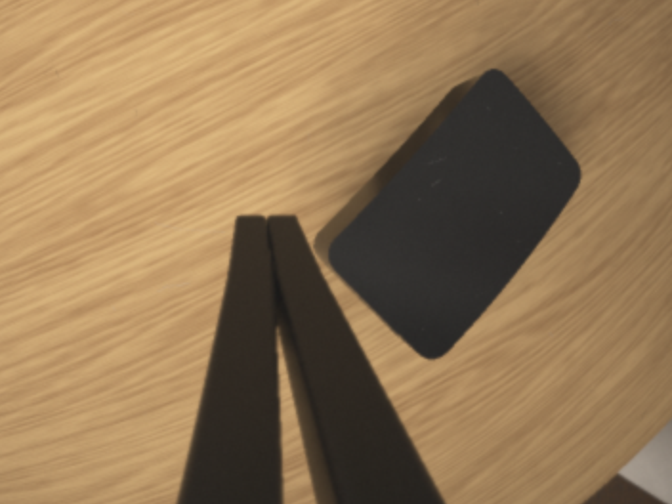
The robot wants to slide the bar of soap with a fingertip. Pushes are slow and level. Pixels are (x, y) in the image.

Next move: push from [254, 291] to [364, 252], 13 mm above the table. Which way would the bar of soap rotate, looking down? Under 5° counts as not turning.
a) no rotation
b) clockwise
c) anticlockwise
a
